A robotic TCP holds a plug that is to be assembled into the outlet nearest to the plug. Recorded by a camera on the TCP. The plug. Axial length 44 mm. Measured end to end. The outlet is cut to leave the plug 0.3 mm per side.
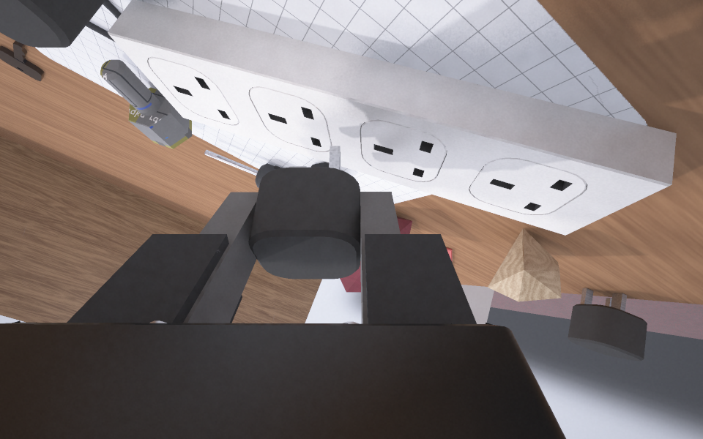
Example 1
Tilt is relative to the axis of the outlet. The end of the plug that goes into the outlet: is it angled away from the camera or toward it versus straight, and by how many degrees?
Away from the camera, 21°

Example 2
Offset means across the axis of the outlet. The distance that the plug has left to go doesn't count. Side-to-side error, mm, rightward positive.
17 mm

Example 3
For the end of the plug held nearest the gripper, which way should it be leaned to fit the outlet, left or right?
left

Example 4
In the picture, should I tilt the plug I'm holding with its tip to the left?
No

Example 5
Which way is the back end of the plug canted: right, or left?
It's canted right.
